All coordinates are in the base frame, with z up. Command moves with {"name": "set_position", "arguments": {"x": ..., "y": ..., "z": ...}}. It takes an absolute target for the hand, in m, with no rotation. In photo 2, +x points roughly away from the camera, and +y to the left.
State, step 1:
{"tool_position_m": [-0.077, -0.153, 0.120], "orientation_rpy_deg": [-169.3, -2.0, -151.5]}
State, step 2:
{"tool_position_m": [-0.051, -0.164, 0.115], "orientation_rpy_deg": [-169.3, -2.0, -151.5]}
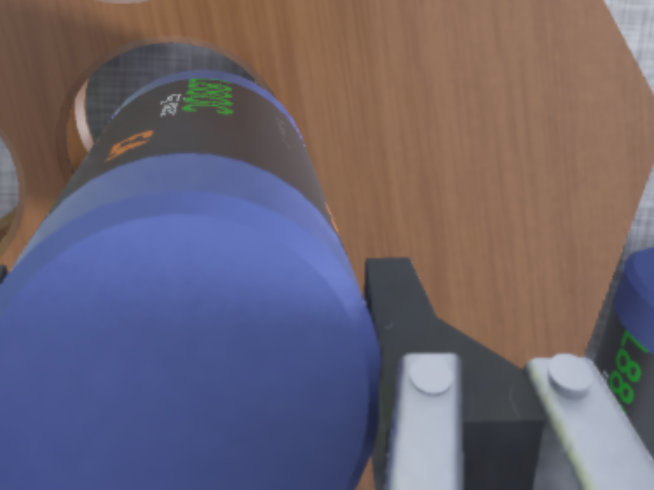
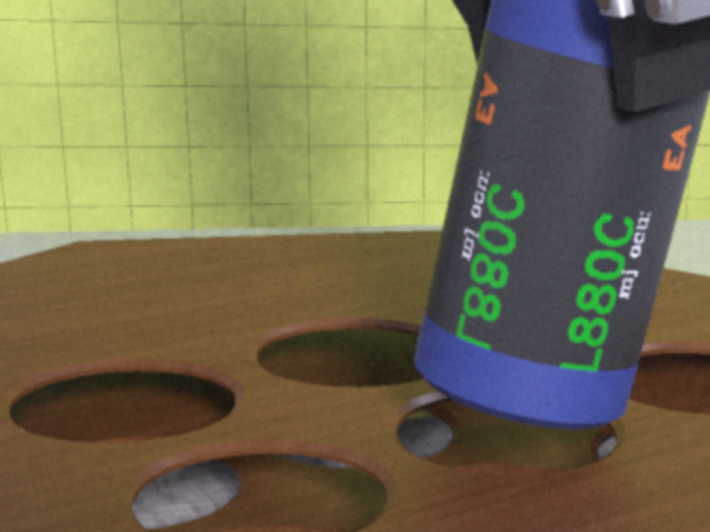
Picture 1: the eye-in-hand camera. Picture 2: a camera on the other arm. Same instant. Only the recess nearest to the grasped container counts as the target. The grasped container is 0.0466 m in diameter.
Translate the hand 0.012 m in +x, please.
{"name": "set_position", "arguments": {"x": -0.039, "y": -0.164, "z": 0.115}}
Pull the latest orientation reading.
[-169.3, -2.0, -151.5]
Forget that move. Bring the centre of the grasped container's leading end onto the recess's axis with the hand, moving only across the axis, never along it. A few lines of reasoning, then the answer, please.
Now at [-0.051, -0.164, 0.115]
Move by [0.007, 0.002, 0.000]
x: -0.051 + 0.007 = -0.044
y: -0.164 + 0.002 = -0.162
z: 0.115 + 0.000 = 0.115
Answer: {"name": "set_position", "arguments": {"x": -0.044, "y": -0.162, "z": 0.115}}
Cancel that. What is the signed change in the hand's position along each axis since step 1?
[0.026, -0.011, -0.005]
